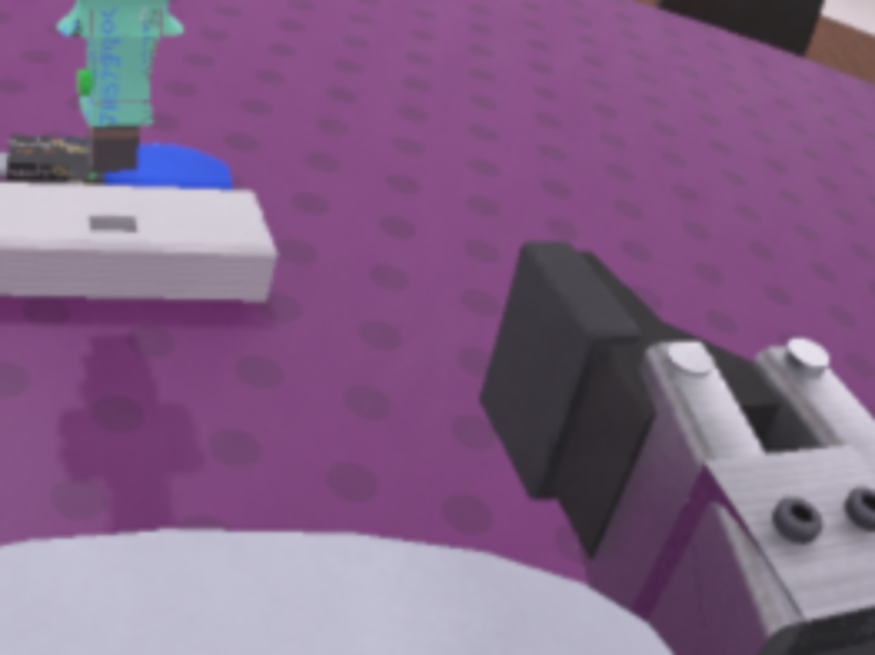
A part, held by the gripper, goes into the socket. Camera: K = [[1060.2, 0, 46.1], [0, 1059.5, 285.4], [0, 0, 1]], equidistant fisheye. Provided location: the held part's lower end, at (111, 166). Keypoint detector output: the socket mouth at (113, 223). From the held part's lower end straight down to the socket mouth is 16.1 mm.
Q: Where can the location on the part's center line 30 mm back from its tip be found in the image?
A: (119, 41)
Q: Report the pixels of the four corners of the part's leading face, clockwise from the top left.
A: (88, 162), (130, 160), (135, 171), (92, 173)
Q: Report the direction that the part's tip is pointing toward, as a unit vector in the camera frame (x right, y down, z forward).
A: [-0.03, 0.82, 0.56]
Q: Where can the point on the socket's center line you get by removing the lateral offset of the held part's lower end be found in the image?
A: (120, 164)
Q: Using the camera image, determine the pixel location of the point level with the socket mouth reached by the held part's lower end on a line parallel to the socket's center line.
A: (104, 225)
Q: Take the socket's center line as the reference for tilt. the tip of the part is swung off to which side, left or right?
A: right
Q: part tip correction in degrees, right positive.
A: -3
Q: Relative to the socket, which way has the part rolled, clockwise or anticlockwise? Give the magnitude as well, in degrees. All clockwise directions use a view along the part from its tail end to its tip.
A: Unclear from this view: somewhere between 16° clockwise and 16° anticlockwise. I'd look again from closer, or from another side.
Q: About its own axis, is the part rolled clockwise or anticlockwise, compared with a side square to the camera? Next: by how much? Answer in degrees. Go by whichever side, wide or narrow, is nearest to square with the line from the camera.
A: Unclear from this view: somewhere between 2° clockwise and 31° anticlockwise. I'd look again from closer, or from another side.
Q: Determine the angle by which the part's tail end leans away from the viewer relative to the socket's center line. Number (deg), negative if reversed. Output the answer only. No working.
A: 3
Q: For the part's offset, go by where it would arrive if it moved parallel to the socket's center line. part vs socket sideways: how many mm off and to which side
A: 1.8 mm, left
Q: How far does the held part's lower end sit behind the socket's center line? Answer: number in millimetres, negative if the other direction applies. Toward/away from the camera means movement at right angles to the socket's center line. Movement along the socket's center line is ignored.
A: -1.5
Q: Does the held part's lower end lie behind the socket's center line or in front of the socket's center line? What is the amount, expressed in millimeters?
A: In front, 1.5 mm
